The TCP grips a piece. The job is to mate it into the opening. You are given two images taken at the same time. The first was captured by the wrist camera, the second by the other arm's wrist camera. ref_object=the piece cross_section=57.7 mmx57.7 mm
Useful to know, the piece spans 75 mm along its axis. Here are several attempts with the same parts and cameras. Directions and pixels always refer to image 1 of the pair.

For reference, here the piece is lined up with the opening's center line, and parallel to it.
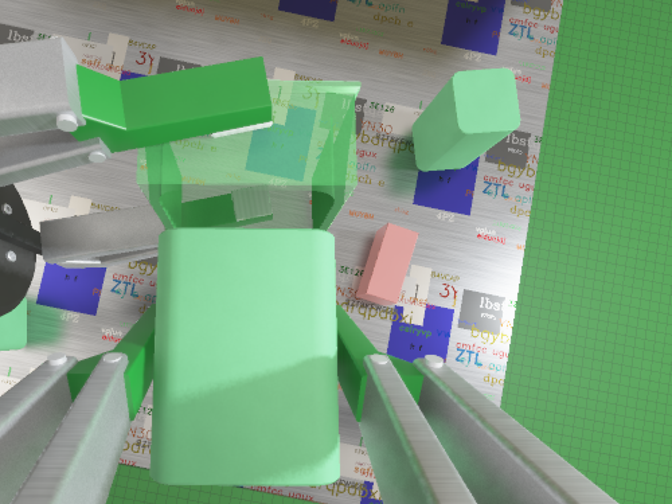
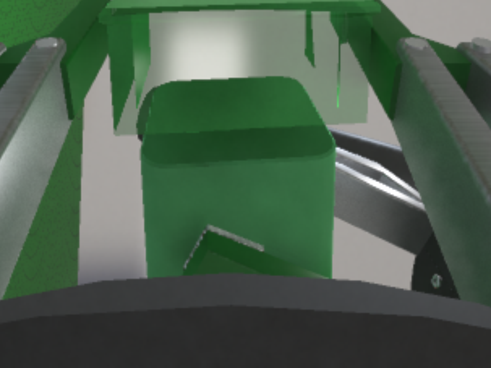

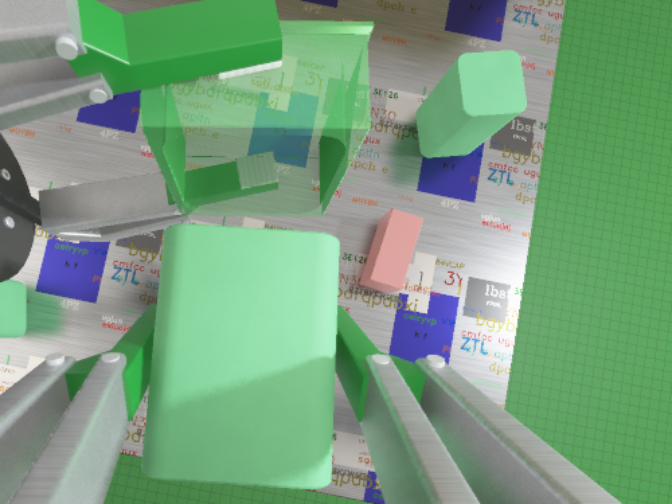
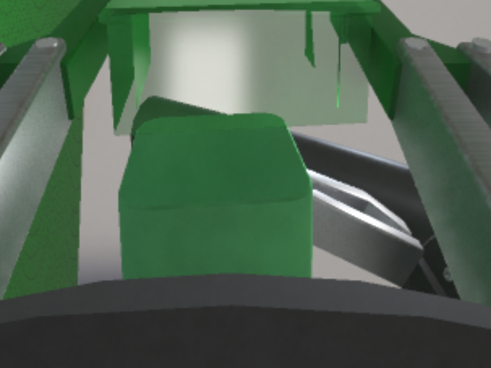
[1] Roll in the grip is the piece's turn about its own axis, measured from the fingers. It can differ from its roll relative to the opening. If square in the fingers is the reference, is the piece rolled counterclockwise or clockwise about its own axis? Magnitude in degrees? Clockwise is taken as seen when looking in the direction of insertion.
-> 0°

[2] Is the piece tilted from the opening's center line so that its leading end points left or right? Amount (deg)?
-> 3° right

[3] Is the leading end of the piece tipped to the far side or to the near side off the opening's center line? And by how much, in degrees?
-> 0°

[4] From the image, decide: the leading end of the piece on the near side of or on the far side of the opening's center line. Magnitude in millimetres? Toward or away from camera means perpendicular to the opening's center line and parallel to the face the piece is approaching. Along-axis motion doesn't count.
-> 6.9 mm to the far side
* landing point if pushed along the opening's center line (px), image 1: (251, 191)

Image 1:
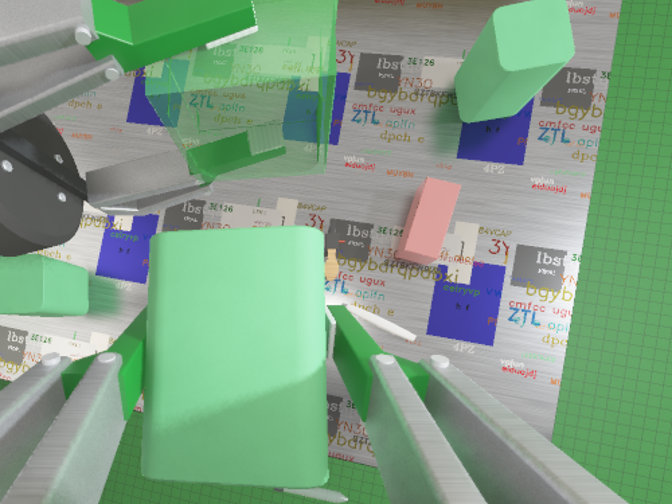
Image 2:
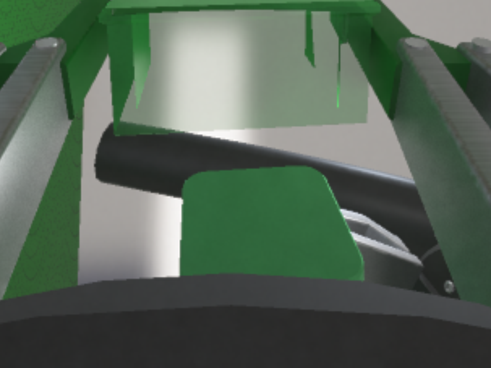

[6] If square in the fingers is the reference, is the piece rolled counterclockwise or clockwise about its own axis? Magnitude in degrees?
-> 9° counterclockwise

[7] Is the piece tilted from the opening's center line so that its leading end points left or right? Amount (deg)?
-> 0°

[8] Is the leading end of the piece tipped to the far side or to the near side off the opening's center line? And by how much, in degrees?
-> 0°

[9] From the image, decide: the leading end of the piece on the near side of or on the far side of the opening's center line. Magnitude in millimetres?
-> 9.5 mm to the near side
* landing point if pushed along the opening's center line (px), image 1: (245, 127)

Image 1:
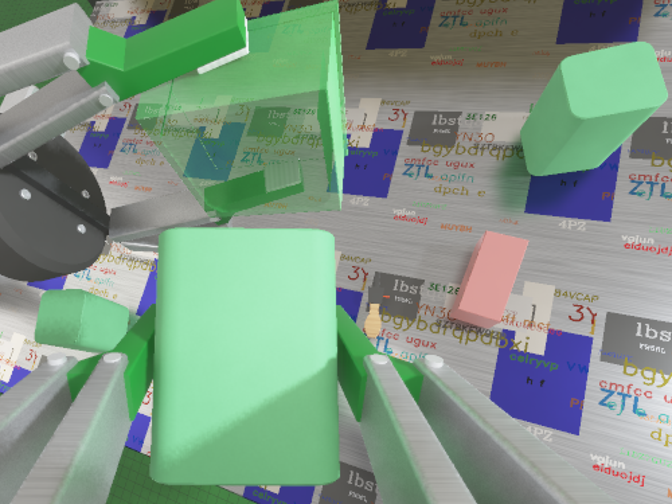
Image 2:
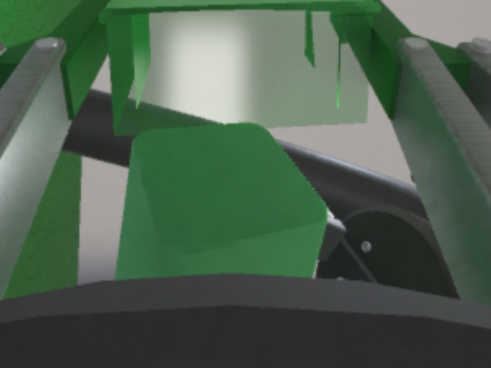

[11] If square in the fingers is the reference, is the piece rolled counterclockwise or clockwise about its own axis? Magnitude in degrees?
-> 0°

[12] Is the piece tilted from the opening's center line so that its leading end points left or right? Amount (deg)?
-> 7° left

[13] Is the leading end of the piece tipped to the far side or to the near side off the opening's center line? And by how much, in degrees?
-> 8° to the near side

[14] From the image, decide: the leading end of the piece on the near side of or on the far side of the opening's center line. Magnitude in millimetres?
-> 2.6 mm to the far side
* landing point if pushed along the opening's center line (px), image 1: (256, 175)

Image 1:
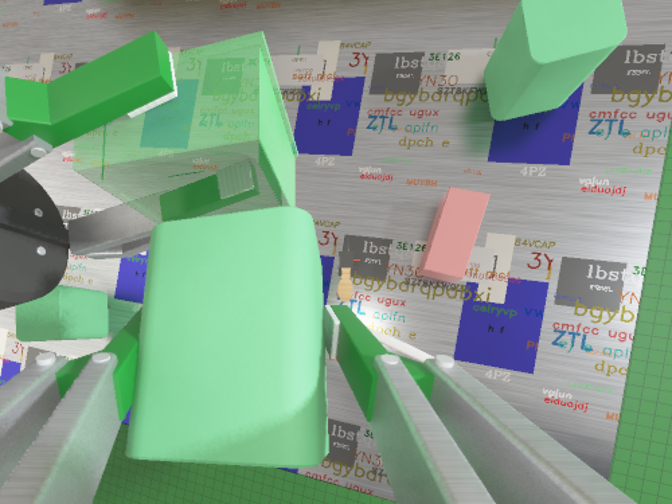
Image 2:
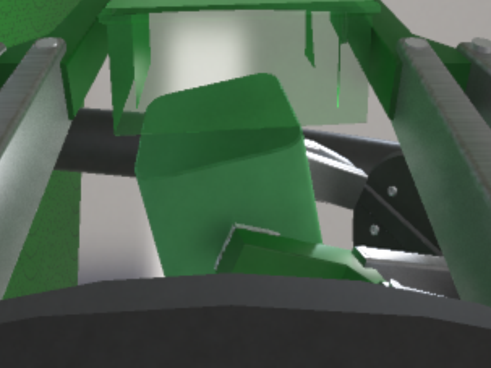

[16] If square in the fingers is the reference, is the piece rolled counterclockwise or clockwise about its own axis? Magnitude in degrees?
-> 16° counterclockwise

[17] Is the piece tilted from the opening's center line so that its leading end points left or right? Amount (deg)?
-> 2° right

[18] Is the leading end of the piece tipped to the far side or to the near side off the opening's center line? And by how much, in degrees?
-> 11° to the far side
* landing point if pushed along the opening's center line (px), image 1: (244, 198)
